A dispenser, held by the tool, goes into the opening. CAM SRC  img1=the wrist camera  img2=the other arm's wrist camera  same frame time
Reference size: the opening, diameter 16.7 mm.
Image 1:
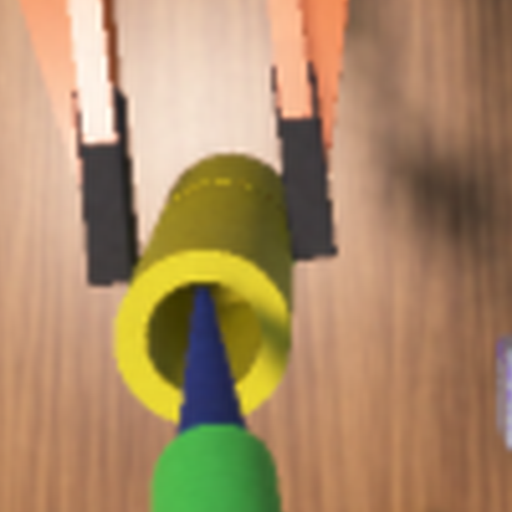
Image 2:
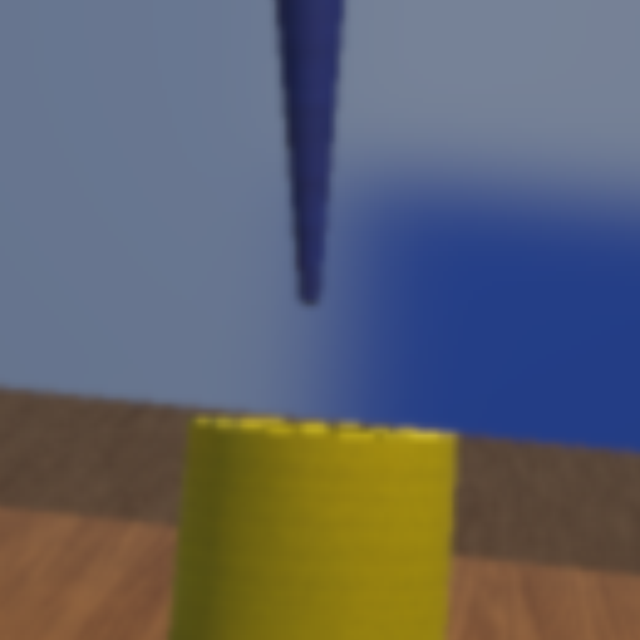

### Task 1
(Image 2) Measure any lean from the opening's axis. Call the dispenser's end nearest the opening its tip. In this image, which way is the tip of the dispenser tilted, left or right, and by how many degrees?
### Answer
Right, 4.4 degrees
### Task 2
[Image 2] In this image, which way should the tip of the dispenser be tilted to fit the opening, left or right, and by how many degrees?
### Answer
Left, 4.4 degrees
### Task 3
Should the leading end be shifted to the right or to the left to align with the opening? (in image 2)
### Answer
Right
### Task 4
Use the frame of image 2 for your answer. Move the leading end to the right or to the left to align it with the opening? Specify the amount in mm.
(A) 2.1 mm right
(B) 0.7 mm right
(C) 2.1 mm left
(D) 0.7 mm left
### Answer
A
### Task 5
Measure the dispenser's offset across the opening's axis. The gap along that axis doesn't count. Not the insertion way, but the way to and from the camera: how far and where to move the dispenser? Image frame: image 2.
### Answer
9.3 mm farther from the camera
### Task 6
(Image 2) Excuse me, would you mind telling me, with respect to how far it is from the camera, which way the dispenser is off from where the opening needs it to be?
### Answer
Too near the camera
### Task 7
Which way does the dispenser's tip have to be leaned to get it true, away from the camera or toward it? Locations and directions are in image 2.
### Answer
Away
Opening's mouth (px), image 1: [202, 338]
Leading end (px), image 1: [203, 294]
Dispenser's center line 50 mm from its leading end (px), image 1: [216, 498]
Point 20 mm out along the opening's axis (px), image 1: [191, 385]
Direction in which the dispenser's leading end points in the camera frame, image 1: [-0.12, -0.18, 0.98]
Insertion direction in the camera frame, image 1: [-0.03, -0.03, 1.00]
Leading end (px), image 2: [309, 301]
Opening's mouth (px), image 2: [322, 428]
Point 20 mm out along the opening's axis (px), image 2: [338, 216]
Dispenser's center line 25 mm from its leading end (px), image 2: [309, 45]
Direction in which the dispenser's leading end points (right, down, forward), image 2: [0.02, 0.92, -0.39]
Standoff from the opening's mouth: 11.2 mm
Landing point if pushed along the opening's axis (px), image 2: [299, 430]
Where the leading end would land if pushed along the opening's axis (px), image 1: [209, 272]
